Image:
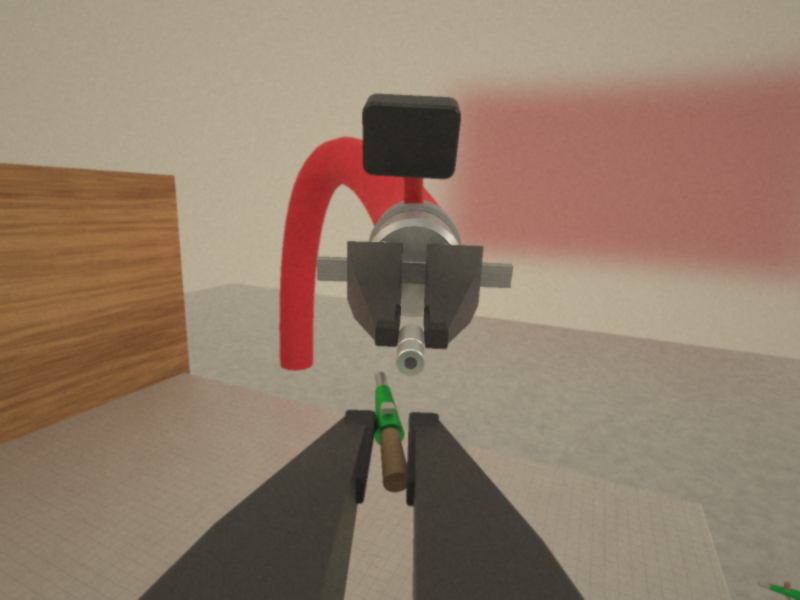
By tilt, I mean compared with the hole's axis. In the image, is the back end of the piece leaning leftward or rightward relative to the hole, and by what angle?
Rightward, 10.4°
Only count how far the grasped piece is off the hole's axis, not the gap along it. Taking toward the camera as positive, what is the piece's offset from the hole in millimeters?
-5.4 mm
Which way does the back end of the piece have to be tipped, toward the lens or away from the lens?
Toward the lens
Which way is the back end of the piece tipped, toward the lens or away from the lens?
Away from the lens
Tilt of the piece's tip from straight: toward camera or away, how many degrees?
Toward, 8.5°
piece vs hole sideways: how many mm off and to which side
8.7 mm, left
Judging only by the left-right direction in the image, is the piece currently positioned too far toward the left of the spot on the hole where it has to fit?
Yes
